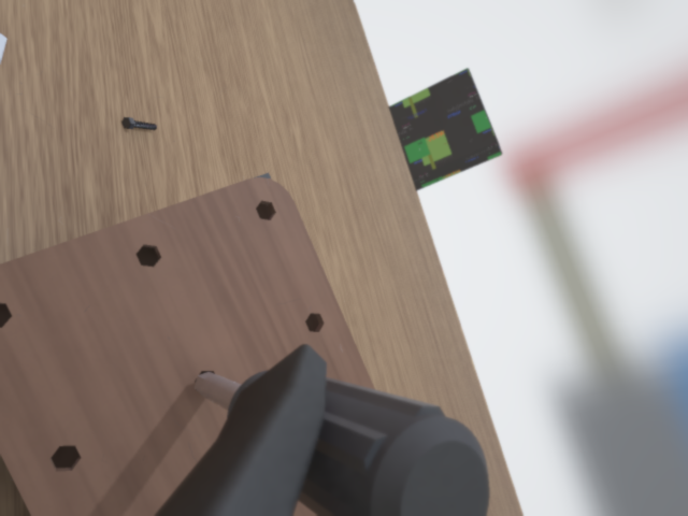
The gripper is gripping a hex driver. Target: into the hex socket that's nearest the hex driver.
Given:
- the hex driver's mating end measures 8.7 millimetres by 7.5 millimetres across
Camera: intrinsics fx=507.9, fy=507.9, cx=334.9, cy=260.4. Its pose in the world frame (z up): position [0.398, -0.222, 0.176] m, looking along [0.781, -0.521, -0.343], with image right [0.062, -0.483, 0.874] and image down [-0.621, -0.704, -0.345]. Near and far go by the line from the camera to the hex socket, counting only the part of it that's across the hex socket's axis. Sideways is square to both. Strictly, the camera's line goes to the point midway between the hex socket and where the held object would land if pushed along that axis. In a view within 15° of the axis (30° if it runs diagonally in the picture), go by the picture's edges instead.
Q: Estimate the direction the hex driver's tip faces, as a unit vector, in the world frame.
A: [0.60, -0.26, -0.76]
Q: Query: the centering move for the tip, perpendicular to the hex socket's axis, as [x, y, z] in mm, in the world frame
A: [0.8, -0.6, 0.8]
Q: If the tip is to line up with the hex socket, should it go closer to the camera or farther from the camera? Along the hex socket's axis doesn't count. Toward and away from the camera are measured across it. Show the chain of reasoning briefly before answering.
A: Tip at [205, 383], hex socket at [206, 381]
Gap along the axis ≈ 2.8 mm
Pushed straight in, it lands at [203, 382]
Its miss has a component of 2.7 px closer to the camera
Scale that way ≈ 2.65 px/mm
Offset = 2.7 / 2.65 = 1.0 mm
Answer: farther
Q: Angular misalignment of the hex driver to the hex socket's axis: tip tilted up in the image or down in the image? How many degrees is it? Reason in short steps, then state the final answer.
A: Tip at [205, 383]
50 mm back along its center line: [255, 407]
If it were straight, that would be at [252, 397]
The difference has a component of 9.6 px down in the image
At about 3.76 px/mm, that's 9.6 / 3.76 = 2.6 mm
Its back end leans asin(2.6 / 50) = 3° that way, so its tip points up in the image
Answer: up, 3°
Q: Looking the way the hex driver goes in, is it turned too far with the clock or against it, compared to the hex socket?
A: Against it
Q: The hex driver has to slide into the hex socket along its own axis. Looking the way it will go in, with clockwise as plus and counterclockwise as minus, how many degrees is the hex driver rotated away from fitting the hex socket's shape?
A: -21°
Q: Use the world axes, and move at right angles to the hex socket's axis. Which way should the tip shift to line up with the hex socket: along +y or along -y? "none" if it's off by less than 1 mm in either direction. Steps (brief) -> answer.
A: Move down in the image ≈ -0.8 mm, along [-0.81, -0.37, -0.45]
Move farther from the camera ≈ 1.0 mm, along [0.15, -0.87, 0.46]
y: -0.8 × -0.37 + 1.0 × -0.87 = -0.6 mm
Answer: none
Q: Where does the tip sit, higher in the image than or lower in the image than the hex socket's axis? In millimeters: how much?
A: lower, 0.8 mm
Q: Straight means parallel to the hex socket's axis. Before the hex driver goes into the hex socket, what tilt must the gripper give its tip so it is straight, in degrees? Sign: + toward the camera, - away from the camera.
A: -2°
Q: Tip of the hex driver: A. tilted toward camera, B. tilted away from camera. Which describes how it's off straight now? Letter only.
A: A
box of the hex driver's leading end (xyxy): [195, 373, 214, 393]
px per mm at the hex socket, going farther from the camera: 2.6
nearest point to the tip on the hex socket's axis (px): [208, 382]
